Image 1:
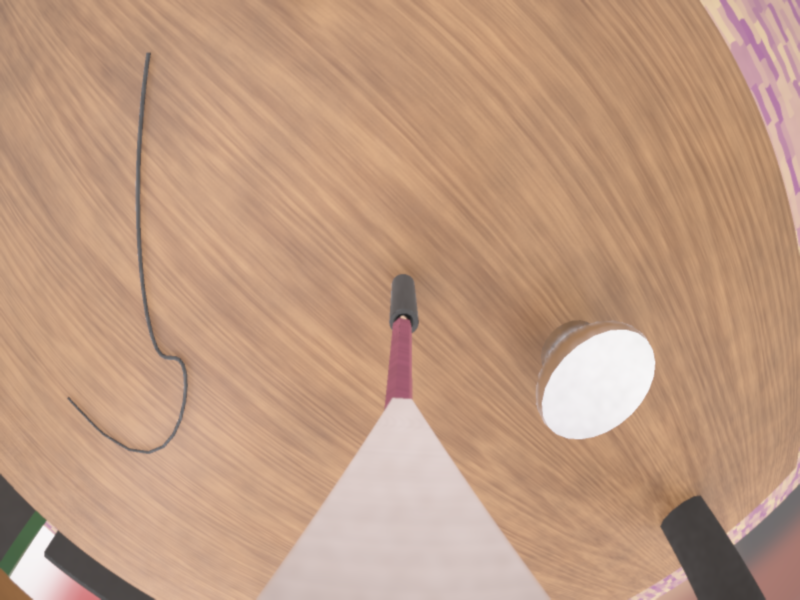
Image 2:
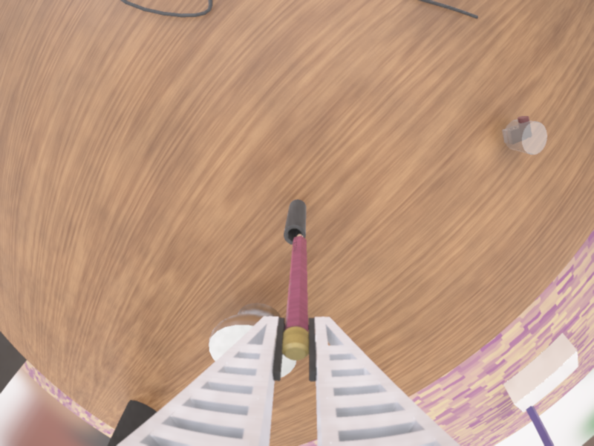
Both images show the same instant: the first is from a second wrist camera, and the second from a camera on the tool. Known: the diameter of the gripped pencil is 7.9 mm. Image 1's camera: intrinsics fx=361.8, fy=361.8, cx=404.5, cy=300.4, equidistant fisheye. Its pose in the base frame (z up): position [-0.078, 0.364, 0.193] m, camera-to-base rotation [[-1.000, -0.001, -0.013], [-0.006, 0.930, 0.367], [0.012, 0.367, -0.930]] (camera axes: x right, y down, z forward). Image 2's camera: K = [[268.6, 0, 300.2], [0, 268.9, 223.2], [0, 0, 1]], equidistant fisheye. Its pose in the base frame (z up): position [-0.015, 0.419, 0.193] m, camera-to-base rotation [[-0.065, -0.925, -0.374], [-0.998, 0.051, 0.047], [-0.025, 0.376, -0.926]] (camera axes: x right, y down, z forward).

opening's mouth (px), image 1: [404, 322]
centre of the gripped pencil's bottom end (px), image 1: [402, 316]
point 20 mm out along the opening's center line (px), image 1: [404, 344]
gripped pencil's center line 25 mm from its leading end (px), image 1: [401, 343]
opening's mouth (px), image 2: [294, 235]
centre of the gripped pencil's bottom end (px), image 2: [299, 234]
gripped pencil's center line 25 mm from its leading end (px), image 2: [299, 254]
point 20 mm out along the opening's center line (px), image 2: [292, 251]
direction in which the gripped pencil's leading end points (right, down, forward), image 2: [0.01, -0.35, 0.94]
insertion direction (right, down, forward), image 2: [0.02, -0.38, 0.93]
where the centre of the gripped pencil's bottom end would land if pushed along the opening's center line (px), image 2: [299, 234]
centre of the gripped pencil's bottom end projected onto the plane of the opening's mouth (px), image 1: [402, 316]
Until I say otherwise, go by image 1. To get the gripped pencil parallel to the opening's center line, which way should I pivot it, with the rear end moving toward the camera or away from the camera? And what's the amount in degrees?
1° away
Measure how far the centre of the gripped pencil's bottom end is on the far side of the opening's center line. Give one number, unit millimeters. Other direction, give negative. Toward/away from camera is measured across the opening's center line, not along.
-3
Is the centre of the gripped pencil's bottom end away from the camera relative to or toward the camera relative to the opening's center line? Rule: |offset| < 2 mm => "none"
toward
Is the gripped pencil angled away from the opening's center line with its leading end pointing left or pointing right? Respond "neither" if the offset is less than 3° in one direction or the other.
neither
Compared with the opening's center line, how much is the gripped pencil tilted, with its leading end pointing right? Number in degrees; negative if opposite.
1
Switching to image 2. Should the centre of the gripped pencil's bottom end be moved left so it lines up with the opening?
yes
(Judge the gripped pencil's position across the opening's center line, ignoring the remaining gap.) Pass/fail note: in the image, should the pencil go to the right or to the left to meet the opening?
To the left
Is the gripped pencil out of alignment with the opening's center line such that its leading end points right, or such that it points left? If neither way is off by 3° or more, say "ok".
ok
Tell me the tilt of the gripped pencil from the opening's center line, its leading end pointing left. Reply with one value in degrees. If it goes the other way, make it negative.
1
